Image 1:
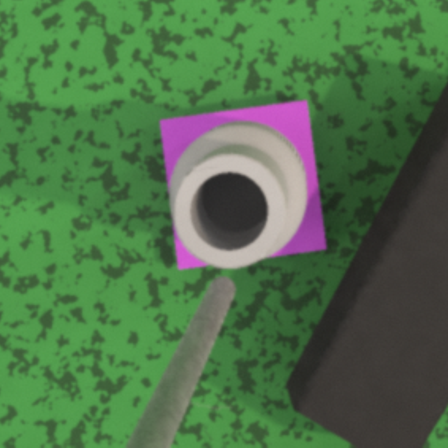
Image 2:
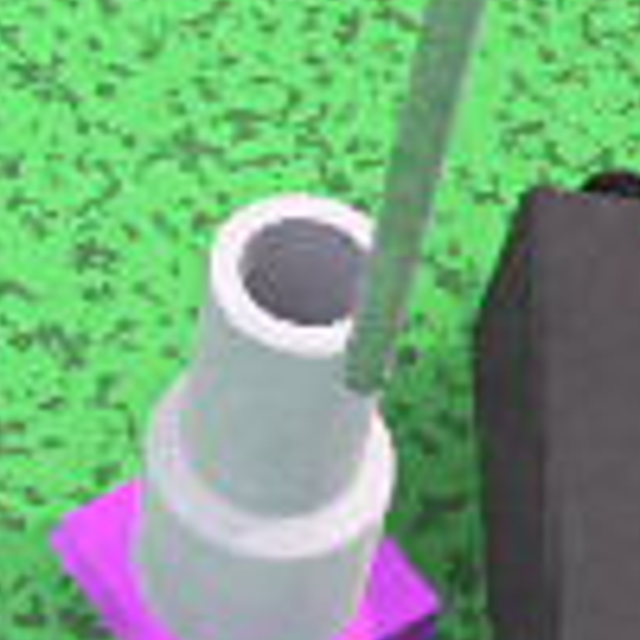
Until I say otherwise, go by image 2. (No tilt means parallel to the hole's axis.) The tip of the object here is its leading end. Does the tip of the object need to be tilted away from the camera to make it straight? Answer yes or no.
no
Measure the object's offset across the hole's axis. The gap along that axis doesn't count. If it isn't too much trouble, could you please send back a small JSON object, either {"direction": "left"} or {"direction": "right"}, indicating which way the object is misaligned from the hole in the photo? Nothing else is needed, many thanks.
{"direction": "right"}
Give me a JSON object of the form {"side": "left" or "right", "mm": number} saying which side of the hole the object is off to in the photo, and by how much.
{"side": "right", "mm": 8}
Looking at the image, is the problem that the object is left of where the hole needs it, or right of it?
It's right of it.
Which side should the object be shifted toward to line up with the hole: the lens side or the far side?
the far side
